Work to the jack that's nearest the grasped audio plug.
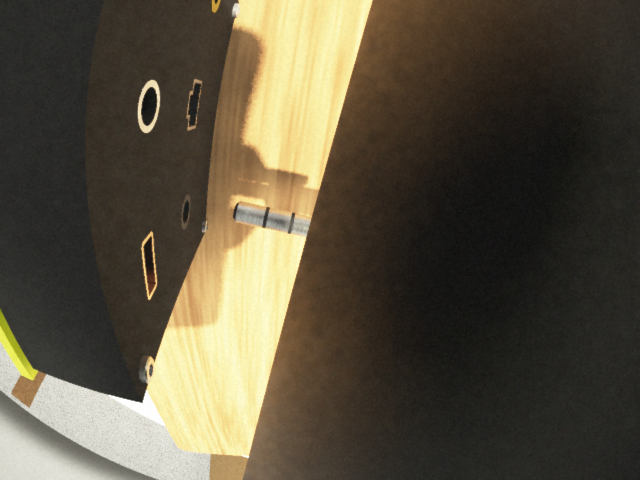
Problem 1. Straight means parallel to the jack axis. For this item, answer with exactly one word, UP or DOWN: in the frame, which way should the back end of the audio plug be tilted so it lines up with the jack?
UP
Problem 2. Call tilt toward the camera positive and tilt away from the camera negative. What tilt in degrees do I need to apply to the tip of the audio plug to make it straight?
+6°
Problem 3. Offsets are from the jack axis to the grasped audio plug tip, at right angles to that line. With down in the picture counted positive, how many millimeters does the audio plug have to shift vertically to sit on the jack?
2 mm
